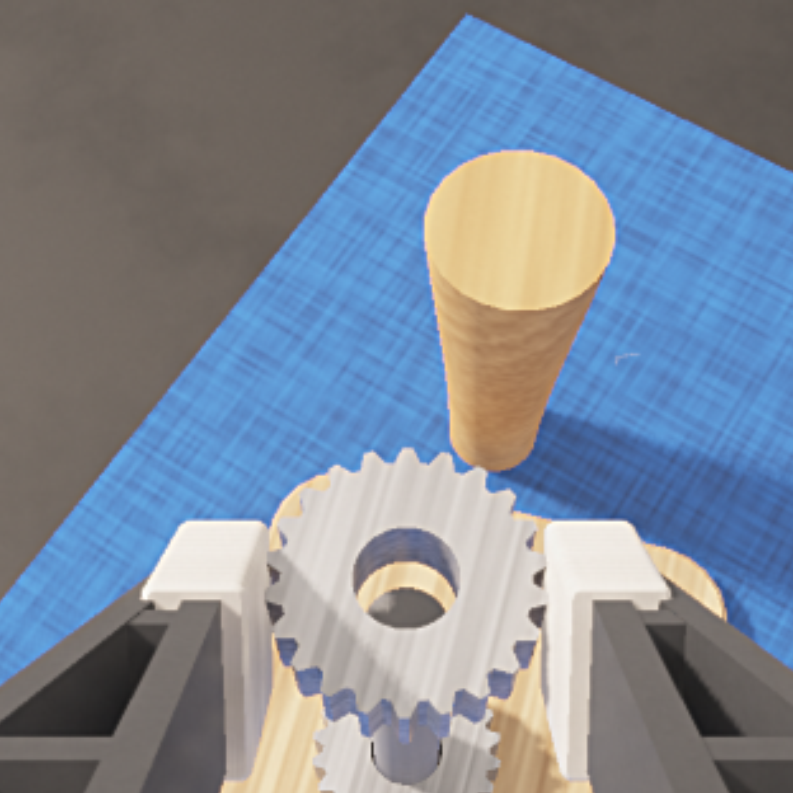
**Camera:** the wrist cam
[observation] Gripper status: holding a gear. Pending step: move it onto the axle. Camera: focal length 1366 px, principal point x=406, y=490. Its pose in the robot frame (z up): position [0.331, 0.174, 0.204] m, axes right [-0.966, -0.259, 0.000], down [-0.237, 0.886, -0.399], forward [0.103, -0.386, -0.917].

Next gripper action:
It's lined up and straight, so push it straight on.

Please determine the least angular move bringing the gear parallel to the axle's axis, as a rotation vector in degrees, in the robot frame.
[0, 0, 0]

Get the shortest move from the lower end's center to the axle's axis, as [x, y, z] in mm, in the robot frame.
[0.1, -0.3, 0.0]

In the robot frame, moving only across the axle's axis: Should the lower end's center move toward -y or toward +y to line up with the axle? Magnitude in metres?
-y, 0.0003 m

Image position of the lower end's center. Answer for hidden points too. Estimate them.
x=406, y=610

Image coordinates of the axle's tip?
x=406, y=628

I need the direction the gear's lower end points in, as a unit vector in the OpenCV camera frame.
[0.00, 0.40, 0.92]

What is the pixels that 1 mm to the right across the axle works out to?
9.8

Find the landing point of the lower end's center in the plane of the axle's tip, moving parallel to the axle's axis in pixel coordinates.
x=406, y=631

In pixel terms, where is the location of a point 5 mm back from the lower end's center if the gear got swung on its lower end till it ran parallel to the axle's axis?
x=406, y=593

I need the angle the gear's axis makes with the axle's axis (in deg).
0.1°
